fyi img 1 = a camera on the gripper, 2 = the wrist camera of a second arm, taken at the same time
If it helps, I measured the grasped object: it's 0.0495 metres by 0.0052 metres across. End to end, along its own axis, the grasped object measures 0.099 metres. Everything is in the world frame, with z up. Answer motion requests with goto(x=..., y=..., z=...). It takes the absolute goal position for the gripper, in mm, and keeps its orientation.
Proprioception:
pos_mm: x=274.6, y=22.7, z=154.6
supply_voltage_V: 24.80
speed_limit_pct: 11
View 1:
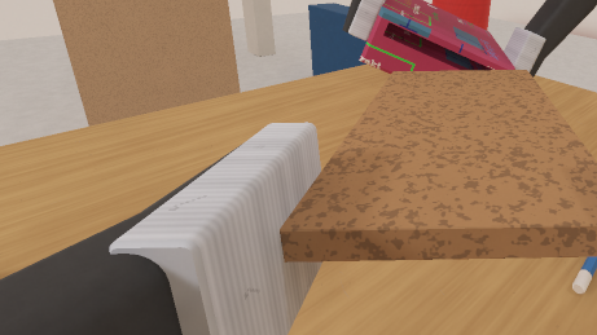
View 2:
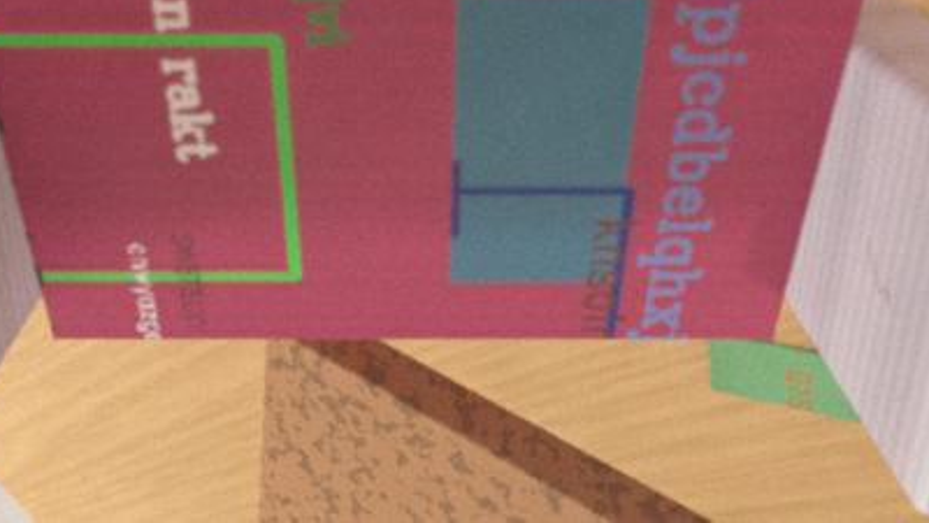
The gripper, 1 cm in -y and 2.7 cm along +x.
goto(x=301.6, y=12.7, z=154.6)
